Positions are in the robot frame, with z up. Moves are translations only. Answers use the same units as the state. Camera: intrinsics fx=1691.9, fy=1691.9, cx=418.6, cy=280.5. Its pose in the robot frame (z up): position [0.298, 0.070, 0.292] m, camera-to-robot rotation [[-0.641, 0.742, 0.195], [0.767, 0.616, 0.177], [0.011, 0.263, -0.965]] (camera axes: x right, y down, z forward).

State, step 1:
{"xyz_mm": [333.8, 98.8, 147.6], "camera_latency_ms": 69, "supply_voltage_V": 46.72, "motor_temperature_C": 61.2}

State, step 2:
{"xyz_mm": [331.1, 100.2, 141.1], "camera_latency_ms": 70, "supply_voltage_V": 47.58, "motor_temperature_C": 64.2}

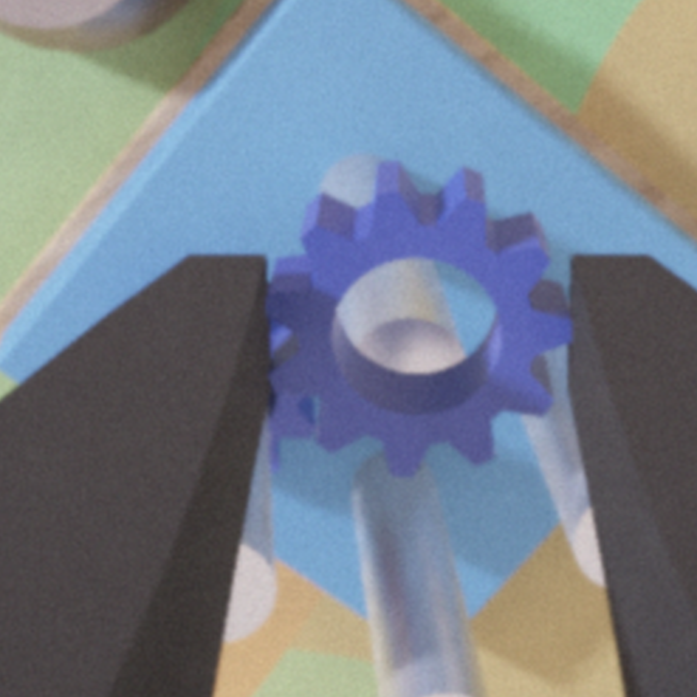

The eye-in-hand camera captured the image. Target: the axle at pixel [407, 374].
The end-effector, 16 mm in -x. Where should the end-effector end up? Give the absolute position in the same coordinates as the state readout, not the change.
[315.1, 100.2, 141.1]
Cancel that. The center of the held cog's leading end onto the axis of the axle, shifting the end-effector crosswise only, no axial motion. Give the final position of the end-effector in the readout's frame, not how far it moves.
[339.8, 107.3, 140.2]
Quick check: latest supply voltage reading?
47.58 V
